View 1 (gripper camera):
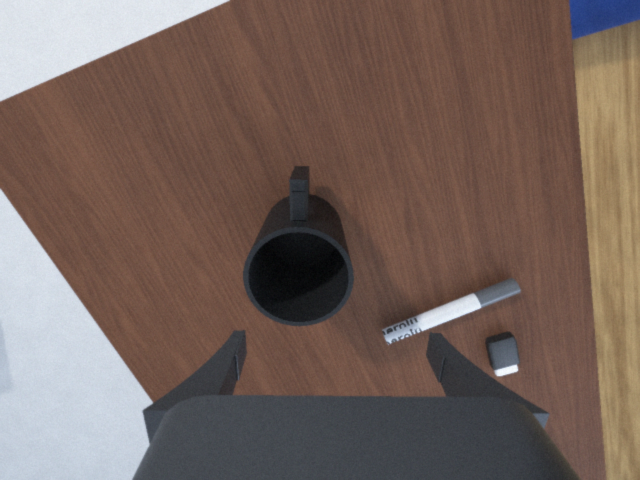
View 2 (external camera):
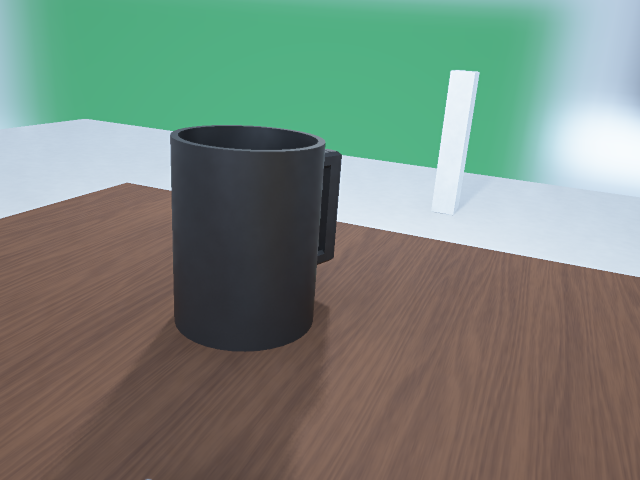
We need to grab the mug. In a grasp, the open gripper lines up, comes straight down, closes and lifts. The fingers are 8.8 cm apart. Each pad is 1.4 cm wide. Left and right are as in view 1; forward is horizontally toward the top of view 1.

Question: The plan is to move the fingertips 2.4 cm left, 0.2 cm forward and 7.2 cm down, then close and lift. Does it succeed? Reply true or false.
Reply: true
